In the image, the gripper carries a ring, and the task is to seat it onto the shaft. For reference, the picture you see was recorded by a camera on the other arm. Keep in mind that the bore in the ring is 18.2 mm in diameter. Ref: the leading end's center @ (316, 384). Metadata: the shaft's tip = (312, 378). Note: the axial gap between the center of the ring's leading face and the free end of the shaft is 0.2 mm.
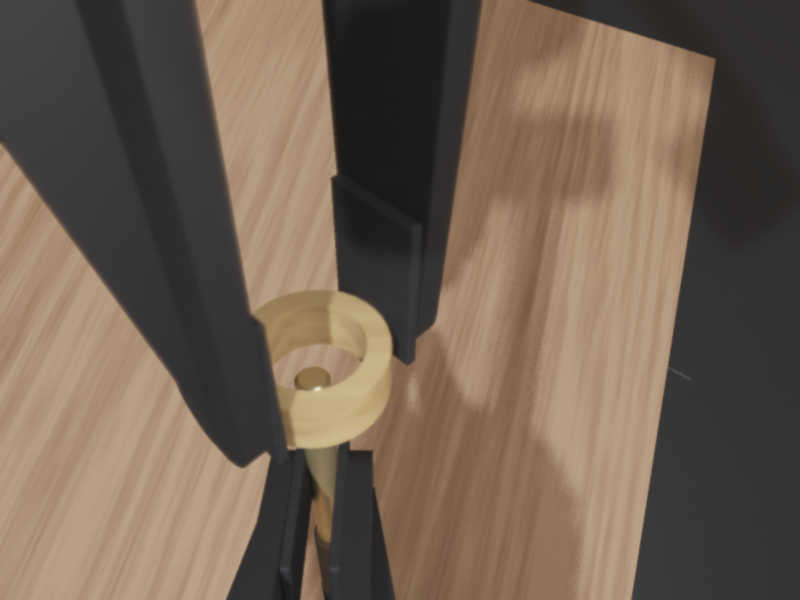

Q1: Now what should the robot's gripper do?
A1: It's lined up and straight, so guide it straight on.
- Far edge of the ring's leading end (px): (310, 329)
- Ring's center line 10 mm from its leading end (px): (312, 347)
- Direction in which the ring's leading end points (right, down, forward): [-0.01, 0.69, 0.72]
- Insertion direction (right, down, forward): [-0.02, 0.70, 0.72]
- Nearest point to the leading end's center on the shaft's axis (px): (312, 377)
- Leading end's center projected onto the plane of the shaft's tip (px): (317, 384)
